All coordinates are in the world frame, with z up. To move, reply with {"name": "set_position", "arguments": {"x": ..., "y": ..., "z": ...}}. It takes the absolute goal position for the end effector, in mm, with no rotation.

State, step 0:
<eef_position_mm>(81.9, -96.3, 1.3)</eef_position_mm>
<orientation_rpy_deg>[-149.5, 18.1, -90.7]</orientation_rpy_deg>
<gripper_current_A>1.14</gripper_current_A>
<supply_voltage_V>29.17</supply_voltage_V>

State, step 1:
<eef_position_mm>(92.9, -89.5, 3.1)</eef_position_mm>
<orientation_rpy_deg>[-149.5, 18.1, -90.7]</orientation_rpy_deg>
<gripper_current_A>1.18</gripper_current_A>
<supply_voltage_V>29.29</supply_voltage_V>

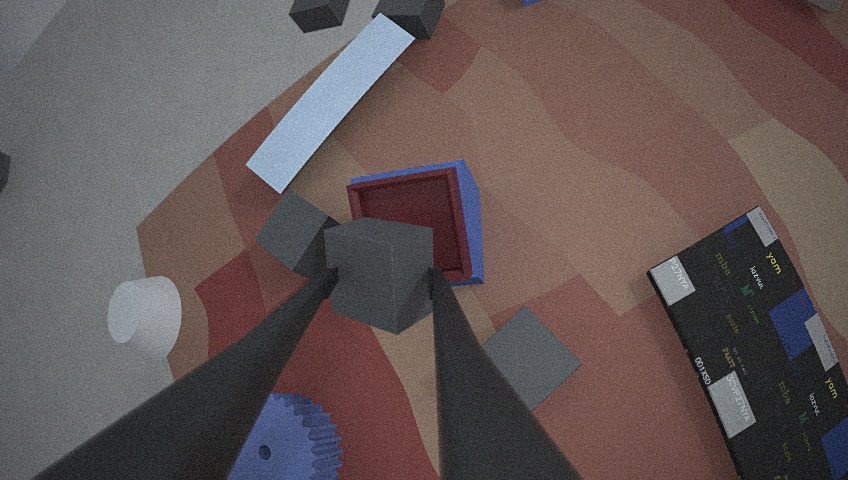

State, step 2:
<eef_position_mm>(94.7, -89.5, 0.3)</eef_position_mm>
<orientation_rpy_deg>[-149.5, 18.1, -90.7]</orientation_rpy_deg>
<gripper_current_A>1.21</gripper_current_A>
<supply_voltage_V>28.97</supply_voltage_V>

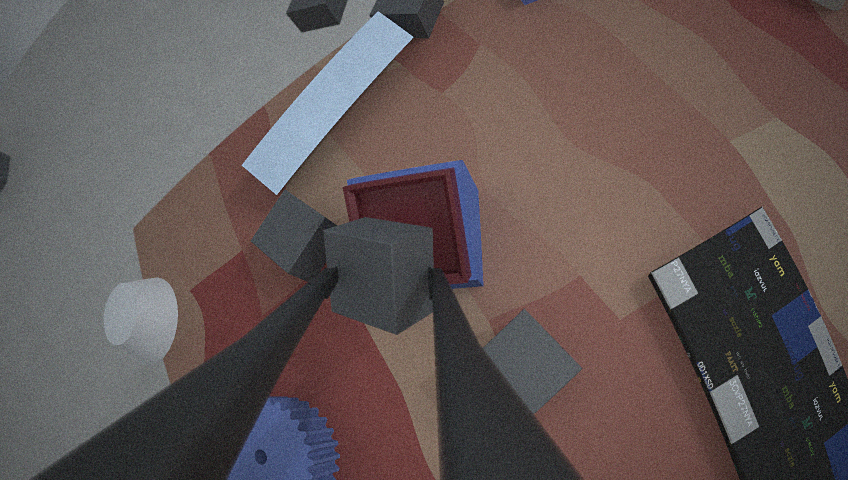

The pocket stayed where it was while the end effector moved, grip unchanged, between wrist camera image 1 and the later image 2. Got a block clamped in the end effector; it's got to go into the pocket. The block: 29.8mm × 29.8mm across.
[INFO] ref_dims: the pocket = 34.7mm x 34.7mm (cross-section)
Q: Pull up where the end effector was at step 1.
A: (92.9, -89.5, 3.1)

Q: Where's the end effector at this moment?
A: (94.7, -89.5, 0.3)

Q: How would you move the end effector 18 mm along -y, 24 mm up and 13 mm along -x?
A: {"name": "set_position", "arguments": {"x": 81.7, "y": -107.5, "z": 24.3}}
